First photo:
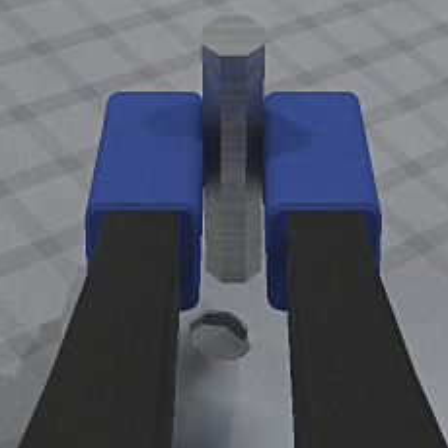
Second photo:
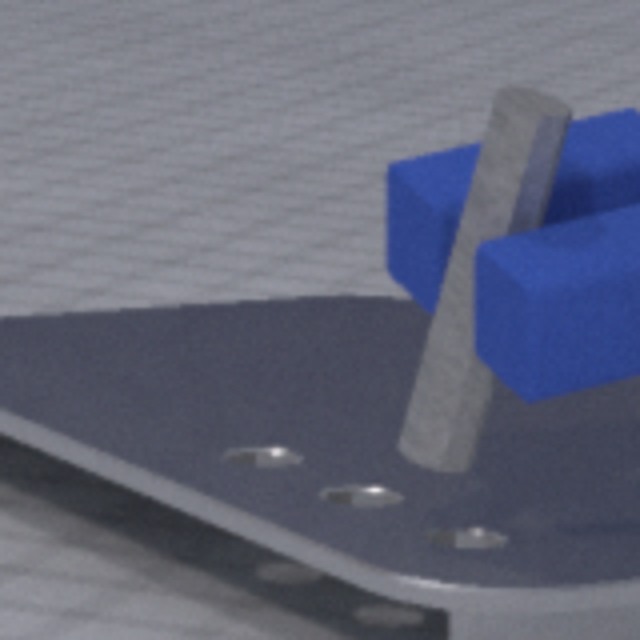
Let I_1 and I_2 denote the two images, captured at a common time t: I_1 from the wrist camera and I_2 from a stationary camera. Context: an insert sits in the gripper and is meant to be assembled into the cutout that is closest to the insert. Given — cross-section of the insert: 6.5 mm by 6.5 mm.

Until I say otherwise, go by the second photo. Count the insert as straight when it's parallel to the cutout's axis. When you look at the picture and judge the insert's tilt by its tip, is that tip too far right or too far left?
The tip is too far left.
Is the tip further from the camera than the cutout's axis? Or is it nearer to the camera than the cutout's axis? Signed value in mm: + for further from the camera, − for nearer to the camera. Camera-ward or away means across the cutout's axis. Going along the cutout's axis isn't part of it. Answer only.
-2.3
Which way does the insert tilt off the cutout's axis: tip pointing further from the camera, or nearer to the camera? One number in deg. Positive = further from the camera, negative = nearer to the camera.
9.3
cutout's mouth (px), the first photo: [220, 334]
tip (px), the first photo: [233, 261]
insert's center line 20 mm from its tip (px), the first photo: [233, 136]
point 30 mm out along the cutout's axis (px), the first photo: [285, 137]
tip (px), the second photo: [435, 455]
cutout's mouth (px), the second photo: [465, 538]
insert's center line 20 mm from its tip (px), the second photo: [492, 252]
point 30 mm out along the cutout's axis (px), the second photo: [484, 211]
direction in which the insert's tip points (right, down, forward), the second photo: [-0.26, 0.85, 0.45]
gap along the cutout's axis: 8.0 mm
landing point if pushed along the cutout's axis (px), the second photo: [430, 541]
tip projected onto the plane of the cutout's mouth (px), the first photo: [217, 310]
